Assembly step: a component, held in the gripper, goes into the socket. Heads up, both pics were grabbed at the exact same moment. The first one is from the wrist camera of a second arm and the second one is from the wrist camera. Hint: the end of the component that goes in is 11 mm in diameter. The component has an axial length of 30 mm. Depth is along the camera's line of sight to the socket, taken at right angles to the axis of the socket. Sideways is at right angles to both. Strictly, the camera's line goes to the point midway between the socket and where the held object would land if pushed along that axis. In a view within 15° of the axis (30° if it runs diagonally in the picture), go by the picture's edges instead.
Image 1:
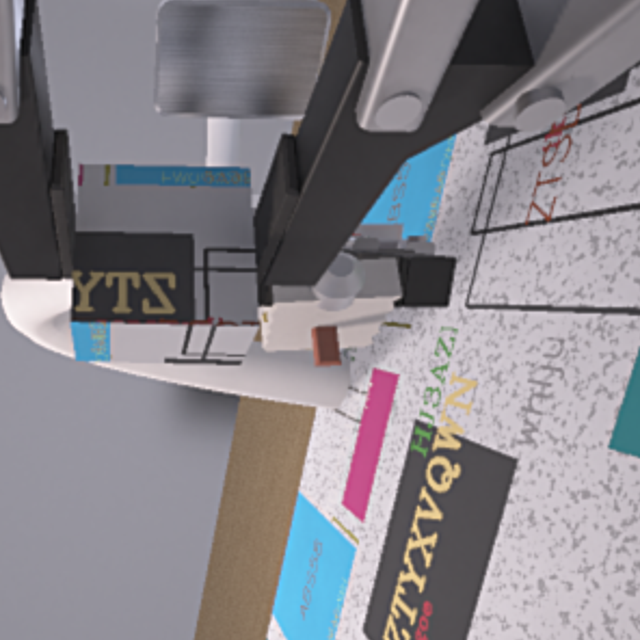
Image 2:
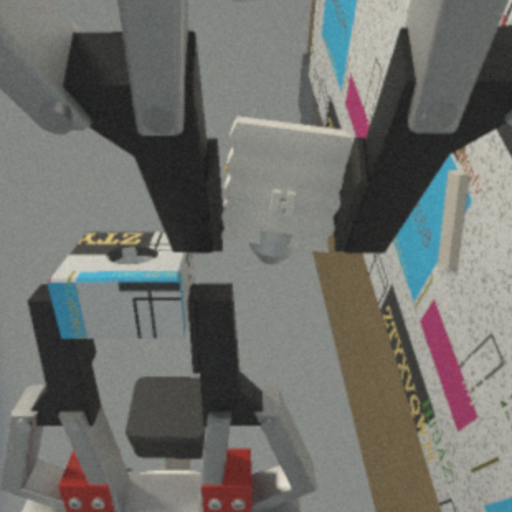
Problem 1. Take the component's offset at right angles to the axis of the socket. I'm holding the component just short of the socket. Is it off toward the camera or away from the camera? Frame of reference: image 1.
It's off away from the camera.
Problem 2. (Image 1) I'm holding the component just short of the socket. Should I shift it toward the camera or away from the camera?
I should shift it toward the camera.
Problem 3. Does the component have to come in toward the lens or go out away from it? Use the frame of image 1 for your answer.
in
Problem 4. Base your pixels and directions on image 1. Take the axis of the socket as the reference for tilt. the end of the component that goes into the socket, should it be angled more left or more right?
right
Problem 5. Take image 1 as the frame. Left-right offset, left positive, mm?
-29.6 mm
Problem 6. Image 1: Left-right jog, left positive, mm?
29.6 mm
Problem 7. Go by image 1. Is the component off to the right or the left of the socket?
It's off to the right.
